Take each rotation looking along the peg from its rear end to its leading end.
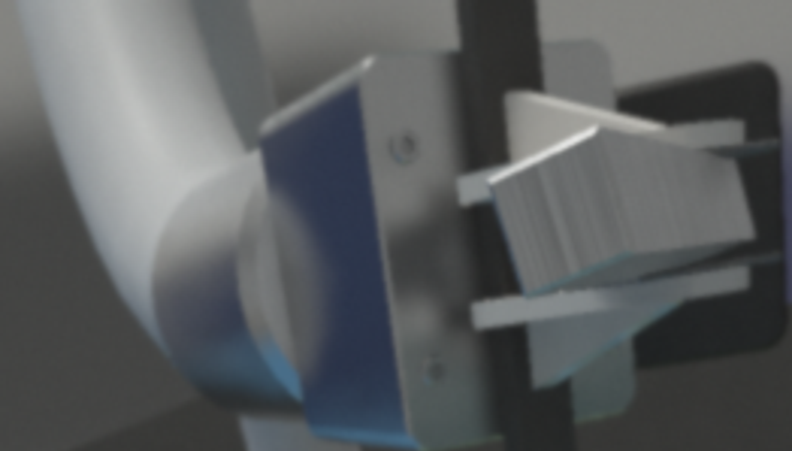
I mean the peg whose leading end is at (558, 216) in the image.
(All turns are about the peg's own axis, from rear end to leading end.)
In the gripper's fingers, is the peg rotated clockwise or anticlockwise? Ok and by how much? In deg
clockwise, 13 degrees
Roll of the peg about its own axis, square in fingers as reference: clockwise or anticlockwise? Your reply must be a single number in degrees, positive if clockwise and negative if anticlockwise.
13
